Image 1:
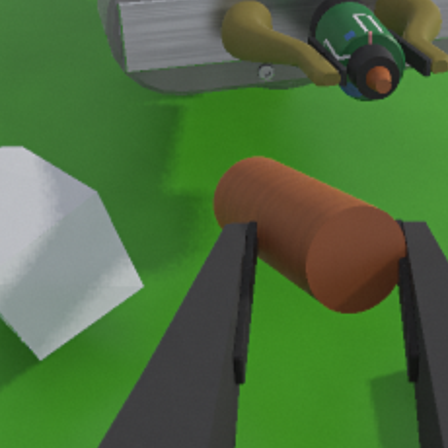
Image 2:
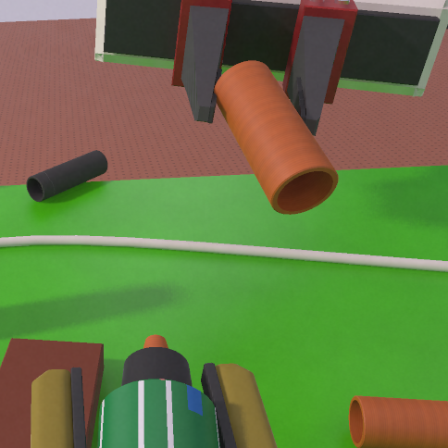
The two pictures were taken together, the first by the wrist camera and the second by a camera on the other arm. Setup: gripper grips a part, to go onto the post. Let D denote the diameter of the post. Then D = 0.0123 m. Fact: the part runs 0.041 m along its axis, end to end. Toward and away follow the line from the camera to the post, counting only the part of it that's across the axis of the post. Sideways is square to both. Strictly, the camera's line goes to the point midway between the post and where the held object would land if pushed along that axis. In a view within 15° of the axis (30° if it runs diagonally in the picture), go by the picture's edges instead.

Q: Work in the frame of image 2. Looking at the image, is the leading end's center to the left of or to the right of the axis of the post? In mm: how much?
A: Right, 34.2 mm
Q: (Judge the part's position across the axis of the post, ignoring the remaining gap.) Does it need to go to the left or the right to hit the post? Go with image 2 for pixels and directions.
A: left
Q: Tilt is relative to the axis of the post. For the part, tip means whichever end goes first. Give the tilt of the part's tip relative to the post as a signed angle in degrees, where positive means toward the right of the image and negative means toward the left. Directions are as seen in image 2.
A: +12°
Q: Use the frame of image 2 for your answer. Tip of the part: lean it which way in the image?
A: Left
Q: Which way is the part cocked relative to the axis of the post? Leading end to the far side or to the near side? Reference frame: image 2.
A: Far side
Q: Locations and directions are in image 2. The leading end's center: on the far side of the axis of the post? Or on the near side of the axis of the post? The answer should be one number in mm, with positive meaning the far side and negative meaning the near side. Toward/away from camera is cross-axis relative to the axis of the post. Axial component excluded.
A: 12.8
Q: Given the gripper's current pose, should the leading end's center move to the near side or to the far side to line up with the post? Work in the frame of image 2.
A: Near side
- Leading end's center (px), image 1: (254, 200)
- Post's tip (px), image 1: (383, 86)
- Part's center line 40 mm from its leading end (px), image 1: (352, 257)
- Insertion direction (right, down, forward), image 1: [-0.16, -0.48, 0.86]
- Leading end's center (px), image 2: (305, 191)
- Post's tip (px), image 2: (155, 341)
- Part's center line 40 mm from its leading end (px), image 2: (244, 89)
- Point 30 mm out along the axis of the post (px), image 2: (153, 233)
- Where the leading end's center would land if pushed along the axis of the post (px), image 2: (363, 363)
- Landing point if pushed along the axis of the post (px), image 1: (231, 106)
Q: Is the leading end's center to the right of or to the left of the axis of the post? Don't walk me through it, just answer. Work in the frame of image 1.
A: Left
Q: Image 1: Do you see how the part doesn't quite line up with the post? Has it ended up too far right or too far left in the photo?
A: It's ended up too far left.
